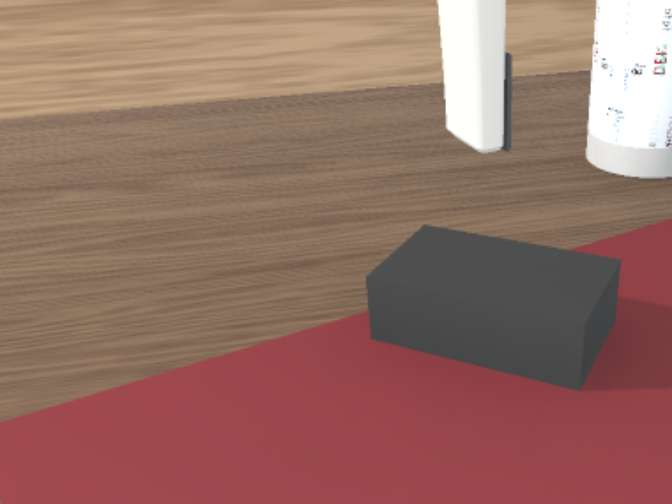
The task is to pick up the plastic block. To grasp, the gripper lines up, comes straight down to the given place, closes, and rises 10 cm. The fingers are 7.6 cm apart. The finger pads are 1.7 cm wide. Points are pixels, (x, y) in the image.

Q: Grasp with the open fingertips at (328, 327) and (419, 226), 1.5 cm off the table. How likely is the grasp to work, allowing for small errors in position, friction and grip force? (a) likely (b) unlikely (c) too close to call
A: c
